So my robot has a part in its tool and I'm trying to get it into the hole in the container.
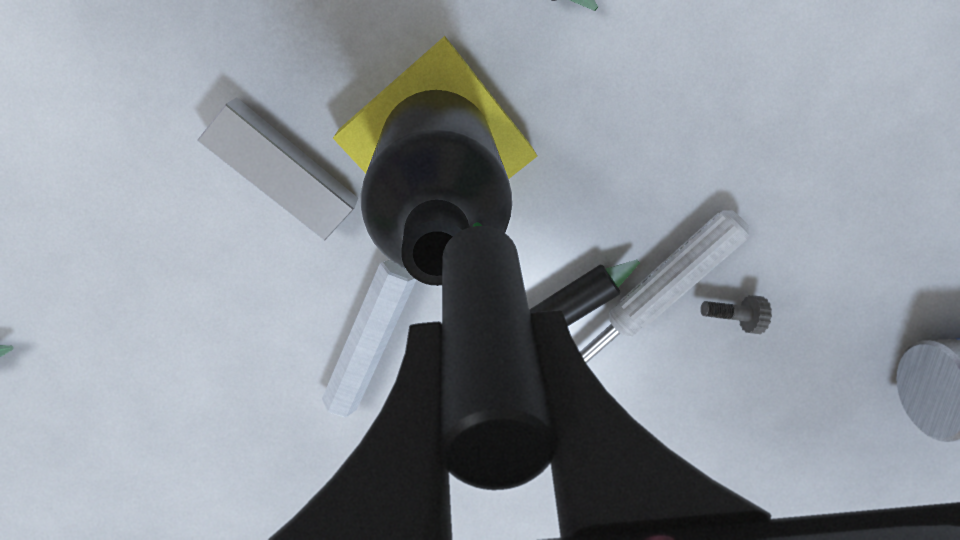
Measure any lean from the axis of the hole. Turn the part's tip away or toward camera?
away

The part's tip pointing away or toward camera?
toward

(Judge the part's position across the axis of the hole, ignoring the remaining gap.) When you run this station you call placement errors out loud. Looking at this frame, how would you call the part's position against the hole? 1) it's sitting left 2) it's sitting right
2

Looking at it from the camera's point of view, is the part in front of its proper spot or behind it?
front
